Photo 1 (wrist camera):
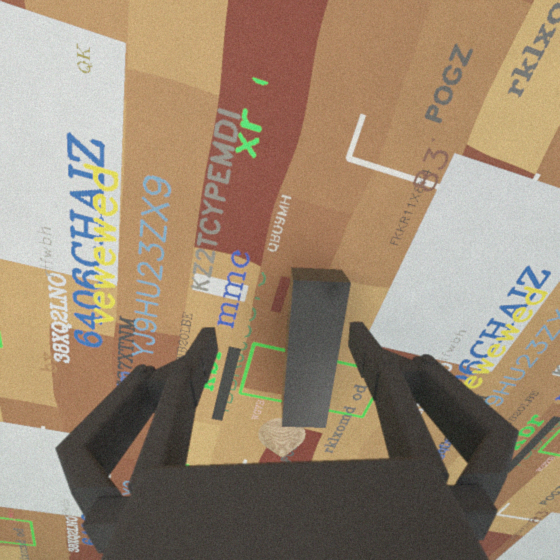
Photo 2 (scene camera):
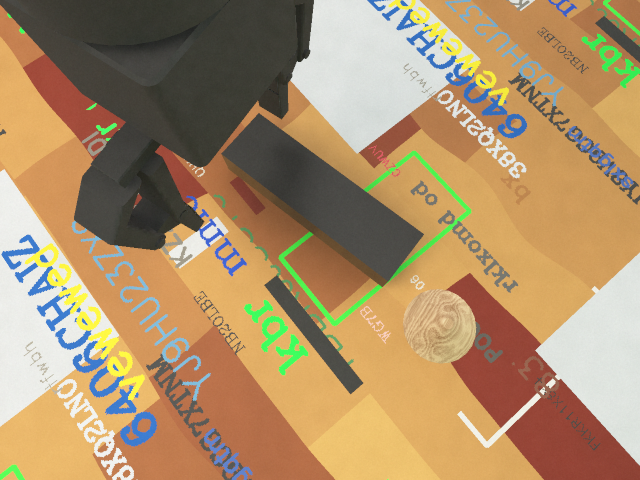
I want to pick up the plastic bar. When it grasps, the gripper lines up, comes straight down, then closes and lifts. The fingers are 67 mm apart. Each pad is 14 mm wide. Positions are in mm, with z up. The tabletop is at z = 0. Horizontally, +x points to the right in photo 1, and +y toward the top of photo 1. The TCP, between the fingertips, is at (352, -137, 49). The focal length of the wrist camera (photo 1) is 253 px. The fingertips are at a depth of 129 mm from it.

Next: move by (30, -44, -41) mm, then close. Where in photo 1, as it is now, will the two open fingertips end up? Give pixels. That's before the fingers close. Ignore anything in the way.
(275, 355) and (368, 351)

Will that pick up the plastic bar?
Yes

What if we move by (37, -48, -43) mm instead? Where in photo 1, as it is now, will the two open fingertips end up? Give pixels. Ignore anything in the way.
(285, 358) and (375, 354)

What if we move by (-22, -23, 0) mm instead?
(180, 374) and (304, 369)

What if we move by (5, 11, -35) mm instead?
(236, 289) and (344, 285)

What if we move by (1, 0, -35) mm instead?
(230, 306) and (335, 302)
